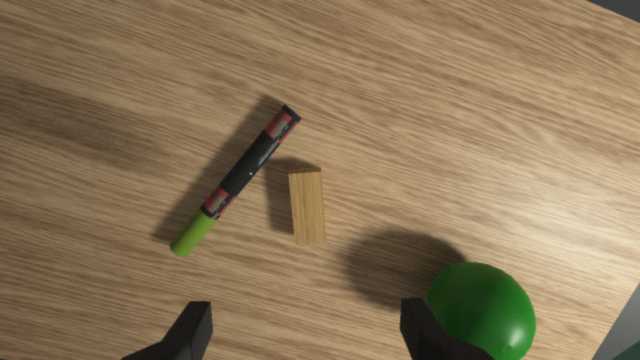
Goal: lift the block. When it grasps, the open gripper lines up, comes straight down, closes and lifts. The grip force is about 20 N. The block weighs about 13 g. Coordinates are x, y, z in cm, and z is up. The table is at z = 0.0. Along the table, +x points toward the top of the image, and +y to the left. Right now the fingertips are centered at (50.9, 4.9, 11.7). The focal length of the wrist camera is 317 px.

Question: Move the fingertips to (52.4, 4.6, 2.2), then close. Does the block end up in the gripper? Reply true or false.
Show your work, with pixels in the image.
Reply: Open fingertips: (253, 213) and (369, 212)
Their height above the table: 2.2 cm
Way in: clear.
Between the pads: nothing. They close 0.6 cm short of it.
Answer: false

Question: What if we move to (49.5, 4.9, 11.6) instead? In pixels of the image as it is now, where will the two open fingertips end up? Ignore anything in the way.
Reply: (214, 343) and (398, 340)

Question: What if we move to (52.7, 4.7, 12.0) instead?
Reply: (210, 286) and (408, 283)

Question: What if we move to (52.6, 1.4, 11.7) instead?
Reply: (290, 282) and (480, 279)

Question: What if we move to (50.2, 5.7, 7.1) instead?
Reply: (221, 277) and (364, 276)
